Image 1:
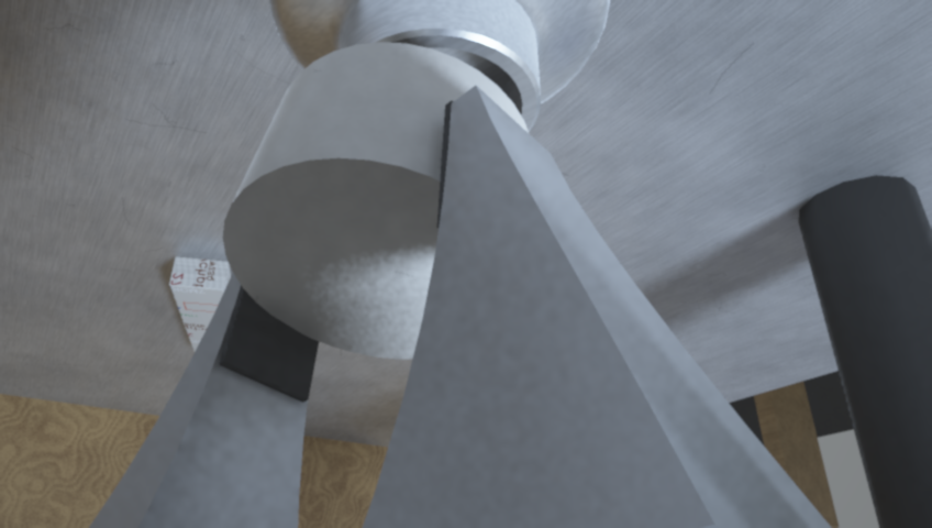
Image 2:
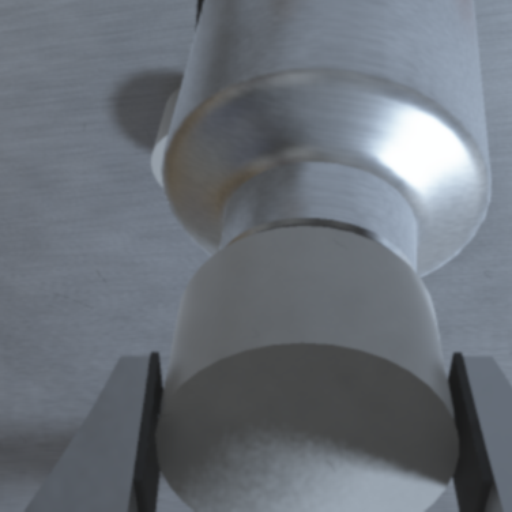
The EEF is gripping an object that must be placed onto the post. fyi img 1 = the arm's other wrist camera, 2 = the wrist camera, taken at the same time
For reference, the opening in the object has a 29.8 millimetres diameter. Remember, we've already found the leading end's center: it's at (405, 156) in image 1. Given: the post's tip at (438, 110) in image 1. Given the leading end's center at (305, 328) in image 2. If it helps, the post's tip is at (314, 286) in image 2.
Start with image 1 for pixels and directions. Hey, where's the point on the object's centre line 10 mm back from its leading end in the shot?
(390, 212)

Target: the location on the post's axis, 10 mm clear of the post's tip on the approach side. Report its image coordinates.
(437, 169)

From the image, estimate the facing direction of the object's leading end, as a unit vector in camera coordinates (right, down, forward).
[0.11, -0.75, 0.65]

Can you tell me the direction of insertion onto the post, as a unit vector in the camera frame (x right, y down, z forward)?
[-0.01, -0.88, 0.47]

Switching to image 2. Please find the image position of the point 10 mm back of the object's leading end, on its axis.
(305, 387)

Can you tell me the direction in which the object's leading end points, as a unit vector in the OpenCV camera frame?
[0.04, -0.54, 0.84]

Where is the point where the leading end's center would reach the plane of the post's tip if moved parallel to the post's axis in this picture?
(311, 263)

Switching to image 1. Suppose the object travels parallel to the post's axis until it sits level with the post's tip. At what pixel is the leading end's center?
(407, 93)

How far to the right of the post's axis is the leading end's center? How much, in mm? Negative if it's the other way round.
-4.3

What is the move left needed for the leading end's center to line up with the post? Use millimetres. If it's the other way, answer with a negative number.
-4.3

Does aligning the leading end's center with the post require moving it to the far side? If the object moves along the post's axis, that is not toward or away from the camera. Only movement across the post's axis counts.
yes

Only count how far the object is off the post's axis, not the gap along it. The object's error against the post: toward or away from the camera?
Toward

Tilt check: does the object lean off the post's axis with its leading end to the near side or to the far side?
far side

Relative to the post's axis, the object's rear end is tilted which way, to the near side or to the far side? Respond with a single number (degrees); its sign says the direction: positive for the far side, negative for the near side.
-13

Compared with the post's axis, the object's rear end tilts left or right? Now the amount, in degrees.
8° left

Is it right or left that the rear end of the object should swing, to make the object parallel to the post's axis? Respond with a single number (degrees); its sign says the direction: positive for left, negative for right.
-8

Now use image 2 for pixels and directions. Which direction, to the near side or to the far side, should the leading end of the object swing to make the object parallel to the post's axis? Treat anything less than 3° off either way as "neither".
near side

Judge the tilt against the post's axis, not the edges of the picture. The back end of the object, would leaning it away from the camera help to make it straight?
Yes
